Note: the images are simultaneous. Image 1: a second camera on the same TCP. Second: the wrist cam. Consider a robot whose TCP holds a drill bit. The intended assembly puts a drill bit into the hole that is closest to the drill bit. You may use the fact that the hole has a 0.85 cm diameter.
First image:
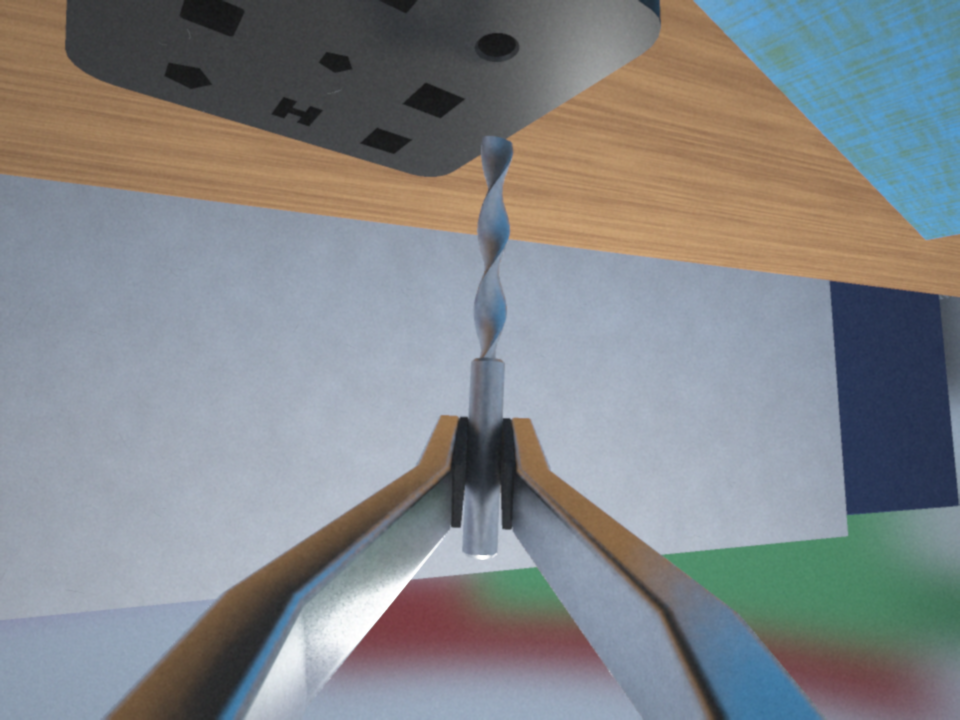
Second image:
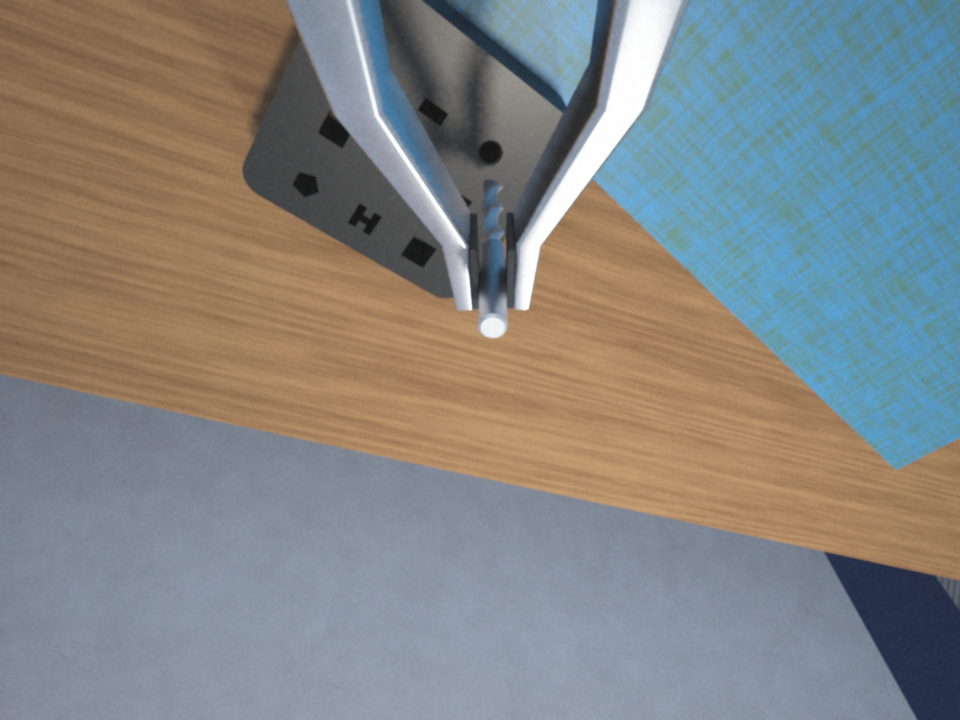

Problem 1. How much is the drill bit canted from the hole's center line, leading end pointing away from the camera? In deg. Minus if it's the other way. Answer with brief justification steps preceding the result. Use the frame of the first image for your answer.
If it were straight, the drill bit would be seen about 63° from end-on
It's seen about 62° from end-on
Its back end leans 63 - 62 = 1° towards the camera, so its leading end points away from the camera
Answer: +1

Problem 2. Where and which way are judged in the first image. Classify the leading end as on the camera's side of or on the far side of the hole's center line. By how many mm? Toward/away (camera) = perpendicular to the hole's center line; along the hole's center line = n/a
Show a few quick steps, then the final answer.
The first image: leading end at (497, 140), hole at (497, 48)
The second image: leading end at (492, 184), hole at (490, 152)
Let g be the gap along the axis, d the offset away from the first image's camera, and s the offset to the right in the first image
s ≈ 0.1 mm
In the first image it looks 18.8 mm out along the axis: 0.82 g + 0.58 d = 18.8
In the second image it looks 11.3 mm out along the axis: 0.33 g + 0.94 d + 0.07 s = 11.3
Solving: g = 19.2 mm, d = 5.3 mm
Answer: far side, 5.3 mm
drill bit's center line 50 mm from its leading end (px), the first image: (488, 356)
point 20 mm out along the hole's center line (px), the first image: (497, 132)
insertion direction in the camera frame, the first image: [0.00, -0.99, 0.12]
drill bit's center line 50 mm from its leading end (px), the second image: (492, 247)
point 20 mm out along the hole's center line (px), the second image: (492, 171)
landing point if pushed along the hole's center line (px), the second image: (490, 166)
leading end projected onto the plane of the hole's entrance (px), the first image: (497, 62)
